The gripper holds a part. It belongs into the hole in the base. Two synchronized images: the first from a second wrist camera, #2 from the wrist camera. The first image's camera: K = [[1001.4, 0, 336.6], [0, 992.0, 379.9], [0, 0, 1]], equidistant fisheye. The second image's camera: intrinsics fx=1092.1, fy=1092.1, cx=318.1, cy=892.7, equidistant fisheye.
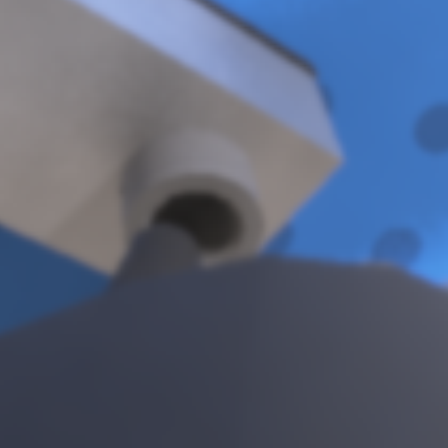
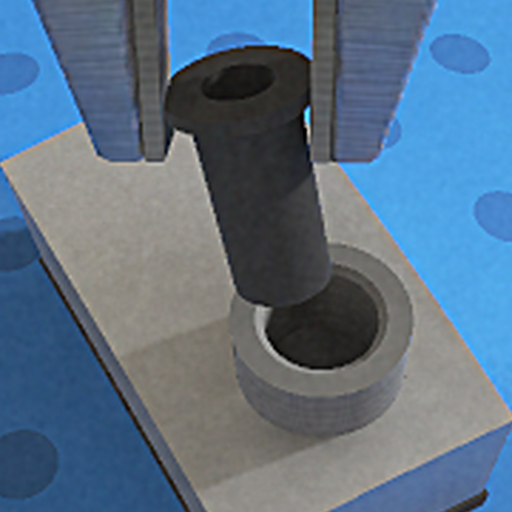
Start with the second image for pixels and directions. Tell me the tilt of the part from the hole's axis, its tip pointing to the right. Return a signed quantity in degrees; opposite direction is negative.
8
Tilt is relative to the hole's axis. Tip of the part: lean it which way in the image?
Left
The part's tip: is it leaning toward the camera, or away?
toward
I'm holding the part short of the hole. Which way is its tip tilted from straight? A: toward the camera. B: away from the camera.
A
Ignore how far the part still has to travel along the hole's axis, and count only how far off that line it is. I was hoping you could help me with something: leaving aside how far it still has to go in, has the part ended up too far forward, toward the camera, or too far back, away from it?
back
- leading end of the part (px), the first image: (164, 258)
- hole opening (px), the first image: (193, 231)
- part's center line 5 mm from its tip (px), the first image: (158, 272)
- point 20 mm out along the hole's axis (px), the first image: (206, 312)
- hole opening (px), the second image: (321, 316)
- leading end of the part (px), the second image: (282, 274)
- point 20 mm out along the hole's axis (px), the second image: (322, 233)
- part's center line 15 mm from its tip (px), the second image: (260, 179)
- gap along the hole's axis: 7 mm
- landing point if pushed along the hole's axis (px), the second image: (284, 301)
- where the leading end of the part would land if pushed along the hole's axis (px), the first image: (161, 232)
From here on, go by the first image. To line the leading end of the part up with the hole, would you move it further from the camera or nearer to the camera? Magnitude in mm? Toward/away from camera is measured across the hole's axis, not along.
1 mm further
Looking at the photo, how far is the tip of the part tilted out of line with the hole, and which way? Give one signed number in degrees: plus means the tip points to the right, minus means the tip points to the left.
14°
